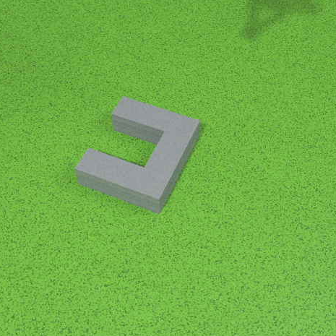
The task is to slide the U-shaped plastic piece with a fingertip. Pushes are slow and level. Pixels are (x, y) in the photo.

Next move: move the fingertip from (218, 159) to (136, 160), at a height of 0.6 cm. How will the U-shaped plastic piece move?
It slides along with almost no turn.
